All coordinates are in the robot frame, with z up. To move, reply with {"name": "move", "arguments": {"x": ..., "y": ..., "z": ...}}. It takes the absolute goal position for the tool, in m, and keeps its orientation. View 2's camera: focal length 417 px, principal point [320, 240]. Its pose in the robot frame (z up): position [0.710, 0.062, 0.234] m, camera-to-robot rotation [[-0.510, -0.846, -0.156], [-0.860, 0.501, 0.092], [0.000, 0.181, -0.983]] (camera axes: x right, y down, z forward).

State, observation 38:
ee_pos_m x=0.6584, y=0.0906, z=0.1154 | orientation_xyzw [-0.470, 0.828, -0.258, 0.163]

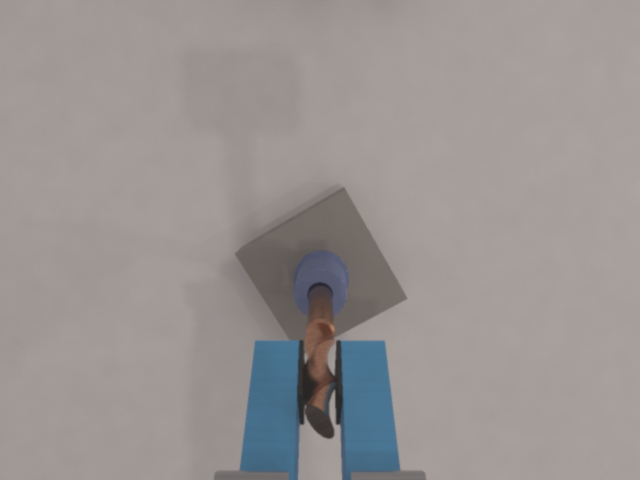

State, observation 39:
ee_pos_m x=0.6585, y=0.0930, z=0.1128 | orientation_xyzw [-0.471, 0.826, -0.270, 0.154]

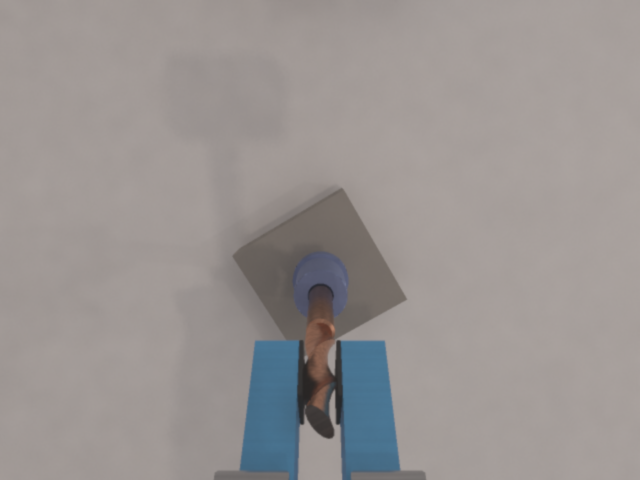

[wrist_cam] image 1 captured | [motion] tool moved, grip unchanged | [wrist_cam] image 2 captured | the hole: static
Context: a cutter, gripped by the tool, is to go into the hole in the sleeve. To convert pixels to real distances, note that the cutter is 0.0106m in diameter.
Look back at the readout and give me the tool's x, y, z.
x=0.6585, y=0.0930, z=0.1128
